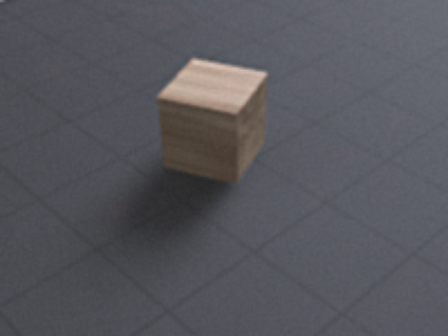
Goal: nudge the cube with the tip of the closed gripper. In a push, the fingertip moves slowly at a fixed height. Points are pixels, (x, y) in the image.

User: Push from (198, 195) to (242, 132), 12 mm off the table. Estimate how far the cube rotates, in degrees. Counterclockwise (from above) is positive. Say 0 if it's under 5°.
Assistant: 35
